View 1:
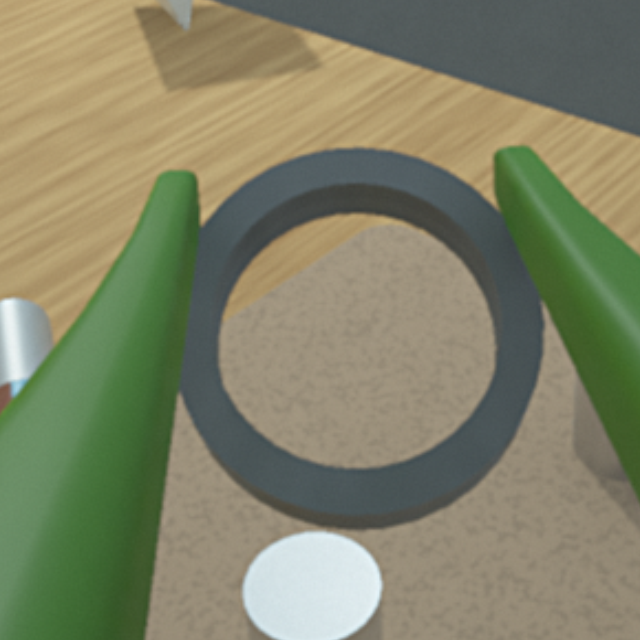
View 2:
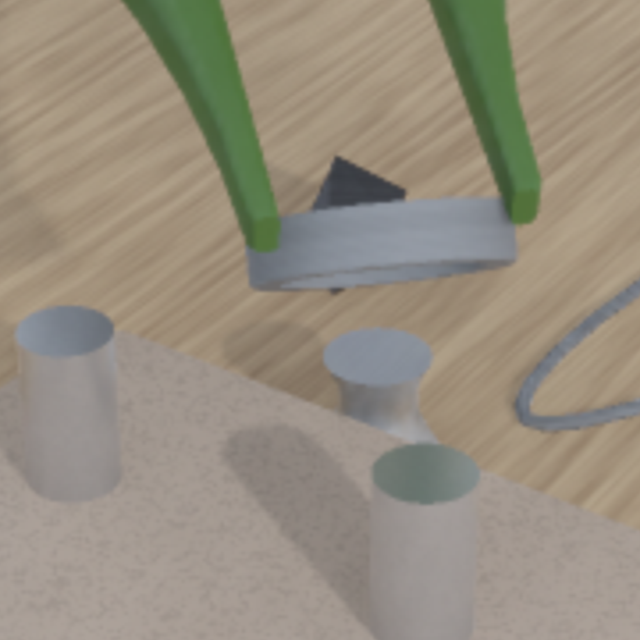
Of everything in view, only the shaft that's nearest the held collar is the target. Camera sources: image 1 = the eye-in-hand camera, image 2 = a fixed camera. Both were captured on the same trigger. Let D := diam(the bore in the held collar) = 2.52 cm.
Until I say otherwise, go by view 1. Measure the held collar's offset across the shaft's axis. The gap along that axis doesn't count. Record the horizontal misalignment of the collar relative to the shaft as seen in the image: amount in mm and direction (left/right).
5.9 mm right
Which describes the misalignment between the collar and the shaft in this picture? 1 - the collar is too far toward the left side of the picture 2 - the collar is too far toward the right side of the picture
2
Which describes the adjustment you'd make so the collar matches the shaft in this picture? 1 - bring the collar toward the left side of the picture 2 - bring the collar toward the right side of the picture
1
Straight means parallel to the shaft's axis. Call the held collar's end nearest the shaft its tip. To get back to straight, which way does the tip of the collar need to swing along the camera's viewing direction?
Toward the camera
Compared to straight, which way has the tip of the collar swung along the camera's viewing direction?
Away from the camera
